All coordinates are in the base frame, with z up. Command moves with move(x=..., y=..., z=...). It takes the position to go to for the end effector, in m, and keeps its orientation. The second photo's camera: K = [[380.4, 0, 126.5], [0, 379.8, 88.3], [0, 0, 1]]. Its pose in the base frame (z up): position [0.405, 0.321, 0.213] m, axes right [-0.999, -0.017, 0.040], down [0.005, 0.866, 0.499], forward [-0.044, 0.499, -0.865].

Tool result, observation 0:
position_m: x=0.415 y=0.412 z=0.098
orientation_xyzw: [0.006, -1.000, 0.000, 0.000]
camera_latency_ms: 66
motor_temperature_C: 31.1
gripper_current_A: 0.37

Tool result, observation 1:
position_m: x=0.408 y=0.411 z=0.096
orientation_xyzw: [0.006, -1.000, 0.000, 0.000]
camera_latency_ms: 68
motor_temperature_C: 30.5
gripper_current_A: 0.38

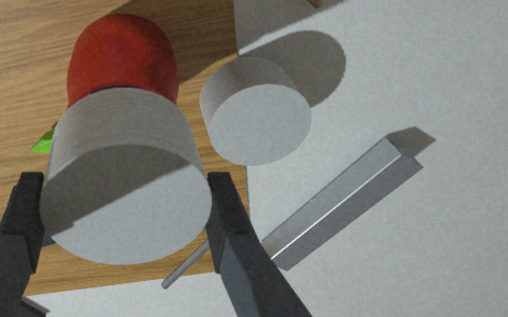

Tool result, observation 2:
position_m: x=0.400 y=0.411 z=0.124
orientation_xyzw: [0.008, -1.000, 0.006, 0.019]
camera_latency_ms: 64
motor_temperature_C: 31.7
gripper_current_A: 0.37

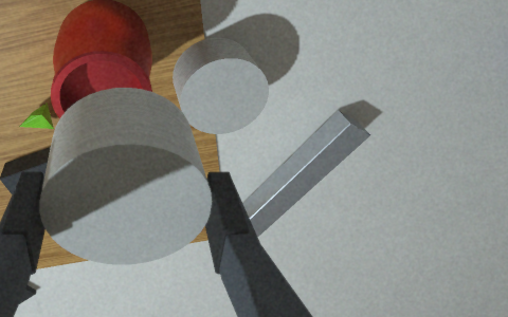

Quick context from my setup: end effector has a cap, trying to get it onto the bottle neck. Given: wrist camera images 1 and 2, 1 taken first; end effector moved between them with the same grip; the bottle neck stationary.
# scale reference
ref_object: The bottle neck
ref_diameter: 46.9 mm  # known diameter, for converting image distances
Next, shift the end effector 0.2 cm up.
move(x=0.400, y=0.411, z=0.126)
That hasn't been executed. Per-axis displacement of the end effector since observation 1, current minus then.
x=-0.008 y=0.000 z=0.028
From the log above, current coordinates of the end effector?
x=0.400 y=0.411 z=0.124
